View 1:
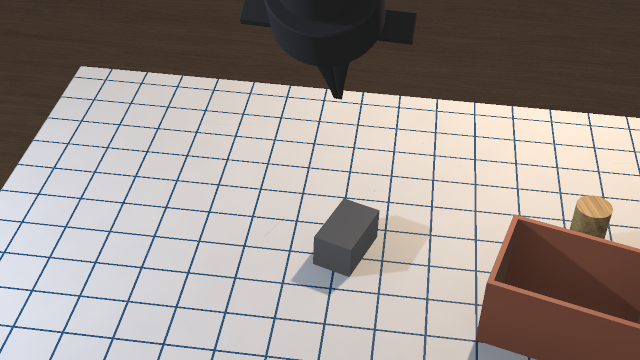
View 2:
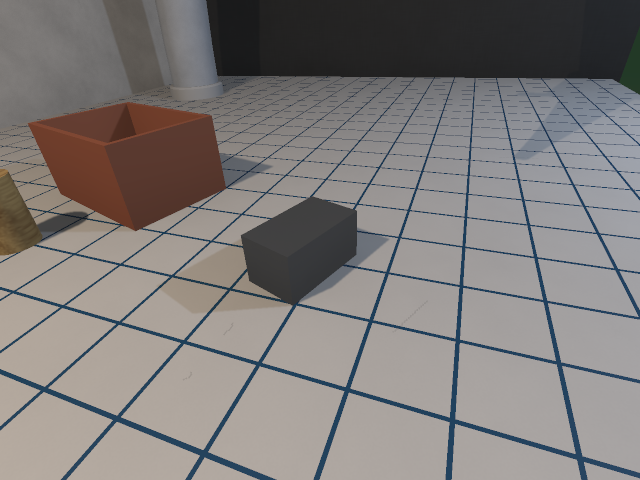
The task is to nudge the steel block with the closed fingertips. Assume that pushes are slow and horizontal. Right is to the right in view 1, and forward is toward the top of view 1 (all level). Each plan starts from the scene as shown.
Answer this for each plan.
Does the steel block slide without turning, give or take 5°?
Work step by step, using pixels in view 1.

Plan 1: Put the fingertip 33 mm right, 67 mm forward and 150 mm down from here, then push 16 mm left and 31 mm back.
Center of mass: (346, 236)
Path: (370, 205) to (352, 229)
The line of the push goes through the center of mass.
That leaves almost no lever to turn it.
Answer: Yes

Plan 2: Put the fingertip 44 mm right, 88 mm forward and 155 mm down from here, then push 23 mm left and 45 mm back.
Center of mass: (346, 236)
Path: (382, 193) to (356, 228)
The line of the push goes through the center of mass.
That leaves almost no lever to turn it.
Answer: Yes
